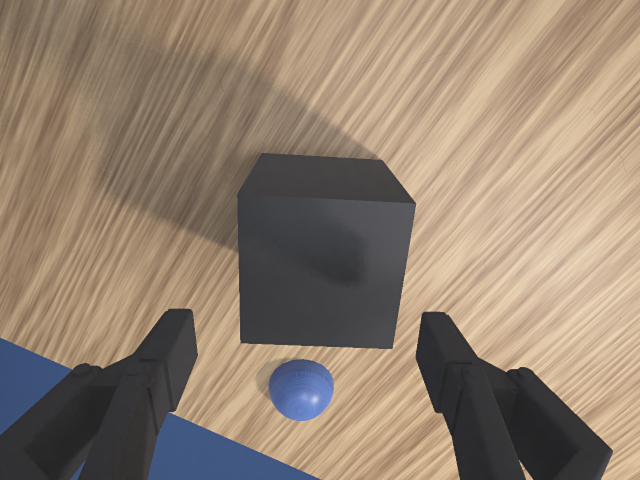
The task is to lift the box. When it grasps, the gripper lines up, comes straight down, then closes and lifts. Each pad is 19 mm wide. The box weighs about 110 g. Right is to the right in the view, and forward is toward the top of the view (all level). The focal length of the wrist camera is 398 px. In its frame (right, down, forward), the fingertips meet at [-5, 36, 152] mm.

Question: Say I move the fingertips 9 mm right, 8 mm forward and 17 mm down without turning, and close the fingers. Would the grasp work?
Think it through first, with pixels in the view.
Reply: Open fingertips: [225, 293] and [430, 295]
Their height above the table: 97 mm
Way in: clear.
Between the pads: nothing. They close 12 mm short of it.
Answer: No

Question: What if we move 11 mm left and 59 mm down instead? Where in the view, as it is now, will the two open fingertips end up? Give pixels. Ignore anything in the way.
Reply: [205, 264] and [369, 266]

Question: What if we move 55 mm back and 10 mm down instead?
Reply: [216, 419] and [401, 420]

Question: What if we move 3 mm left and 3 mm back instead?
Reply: [189, 340] and [409, 342]

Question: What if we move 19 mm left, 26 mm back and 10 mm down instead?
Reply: [163, 370] and [362, 372]
